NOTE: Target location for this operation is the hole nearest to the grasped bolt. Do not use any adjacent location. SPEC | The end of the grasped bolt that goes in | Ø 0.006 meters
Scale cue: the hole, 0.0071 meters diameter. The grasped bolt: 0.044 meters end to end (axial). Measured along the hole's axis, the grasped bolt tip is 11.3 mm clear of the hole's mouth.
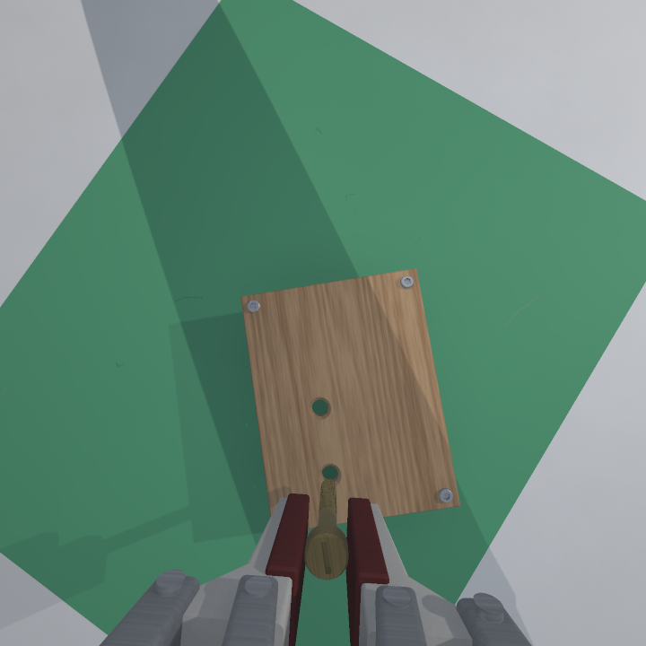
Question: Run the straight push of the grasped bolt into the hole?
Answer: Yes. It's lined up and straight, so slide it straight in.
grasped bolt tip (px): [328, 486]
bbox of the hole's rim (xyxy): [321, 466, 338, 484]
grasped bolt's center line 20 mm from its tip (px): [327, 511]
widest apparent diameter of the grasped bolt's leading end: 15 px
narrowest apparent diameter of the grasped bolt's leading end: 15 px
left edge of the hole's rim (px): [321, 475]
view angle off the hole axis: 20 deg
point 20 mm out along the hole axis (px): [329, 496]
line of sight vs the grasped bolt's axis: 21 deg
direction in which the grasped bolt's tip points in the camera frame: [0.03, 0.09, 1.00]
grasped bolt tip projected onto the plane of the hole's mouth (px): [328, 475]
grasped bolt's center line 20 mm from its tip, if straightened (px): [327, 511]
